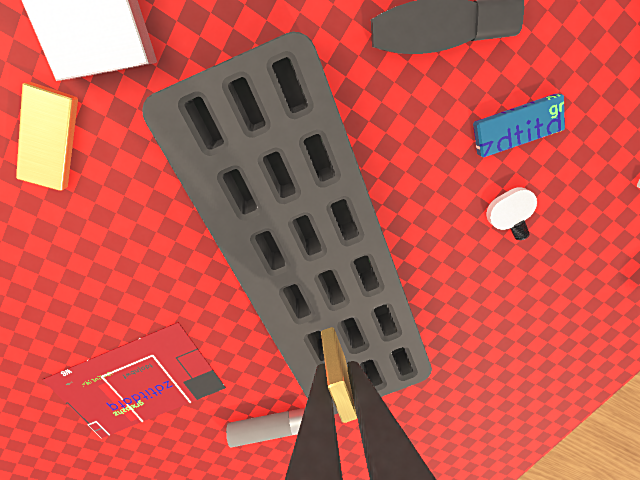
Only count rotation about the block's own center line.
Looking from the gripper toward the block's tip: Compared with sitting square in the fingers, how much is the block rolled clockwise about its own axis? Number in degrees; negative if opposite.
-16
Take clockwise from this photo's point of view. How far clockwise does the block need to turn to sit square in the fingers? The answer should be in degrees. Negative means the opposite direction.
16
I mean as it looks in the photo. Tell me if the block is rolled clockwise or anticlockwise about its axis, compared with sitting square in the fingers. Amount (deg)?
anticlockwise, 16°
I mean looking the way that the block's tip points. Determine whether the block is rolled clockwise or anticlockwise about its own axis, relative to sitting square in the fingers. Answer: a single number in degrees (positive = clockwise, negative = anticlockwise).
-16
